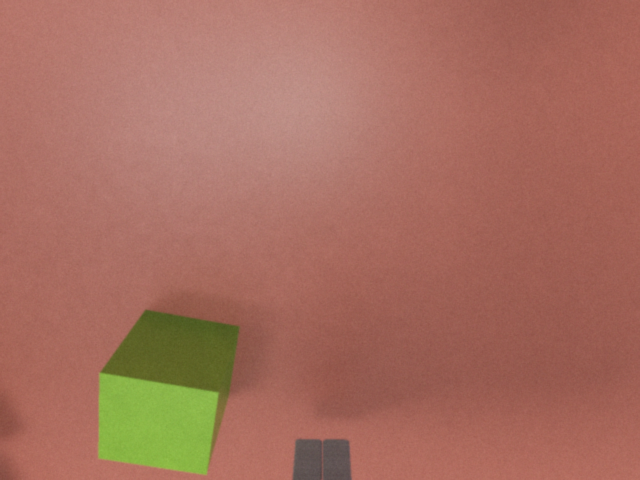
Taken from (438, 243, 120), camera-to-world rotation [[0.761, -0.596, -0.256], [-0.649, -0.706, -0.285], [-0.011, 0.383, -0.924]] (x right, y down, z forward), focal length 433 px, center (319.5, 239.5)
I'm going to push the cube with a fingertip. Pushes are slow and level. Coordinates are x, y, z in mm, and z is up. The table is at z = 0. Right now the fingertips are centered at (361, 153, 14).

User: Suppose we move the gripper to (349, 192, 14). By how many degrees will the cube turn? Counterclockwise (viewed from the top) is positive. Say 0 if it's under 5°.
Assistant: 0
